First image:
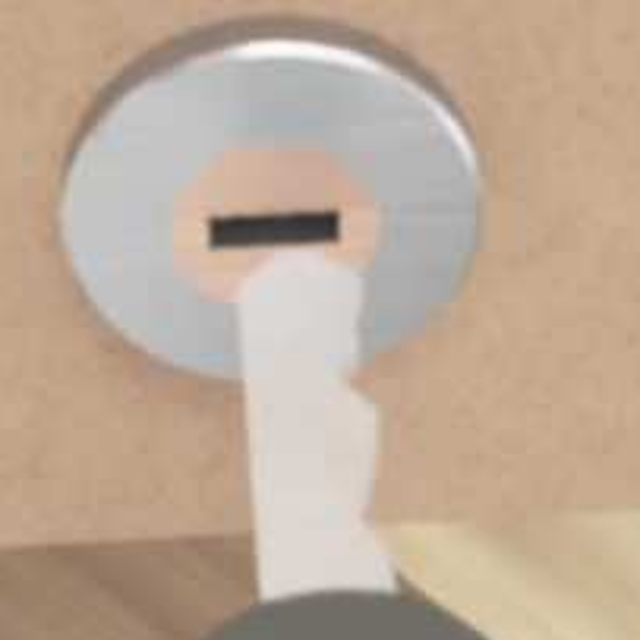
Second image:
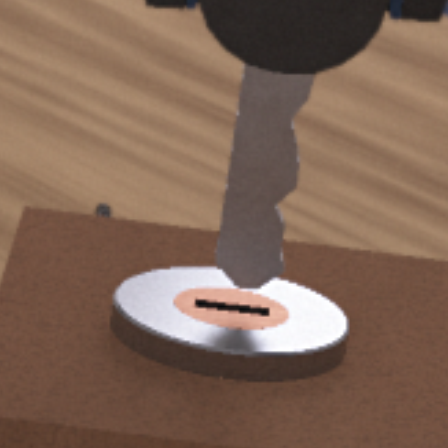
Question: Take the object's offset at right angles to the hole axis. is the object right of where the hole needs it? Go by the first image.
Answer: yes
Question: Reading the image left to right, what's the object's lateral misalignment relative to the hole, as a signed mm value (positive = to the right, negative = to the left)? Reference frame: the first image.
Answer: +1.4 mm
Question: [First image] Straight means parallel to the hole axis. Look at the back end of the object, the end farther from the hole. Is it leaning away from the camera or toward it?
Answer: Away
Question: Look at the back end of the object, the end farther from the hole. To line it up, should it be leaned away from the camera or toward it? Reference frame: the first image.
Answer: Toward it
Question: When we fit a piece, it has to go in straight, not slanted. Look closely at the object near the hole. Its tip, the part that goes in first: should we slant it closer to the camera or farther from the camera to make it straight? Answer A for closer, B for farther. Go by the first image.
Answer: B
